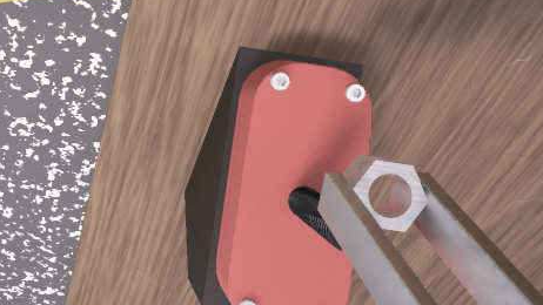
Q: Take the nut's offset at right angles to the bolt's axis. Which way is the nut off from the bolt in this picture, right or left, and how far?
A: Right, 2.9 mm
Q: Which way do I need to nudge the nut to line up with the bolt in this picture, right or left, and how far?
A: Left, 2.9 mm
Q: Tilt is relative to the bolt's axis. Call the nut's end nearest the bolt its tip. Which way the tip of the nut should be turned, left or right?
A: It should be turned to the right.
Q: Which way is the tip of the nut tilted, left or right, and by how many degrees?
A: Left, 5 degrees
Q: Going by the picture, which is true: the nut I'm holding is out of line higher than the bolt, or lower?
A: higher
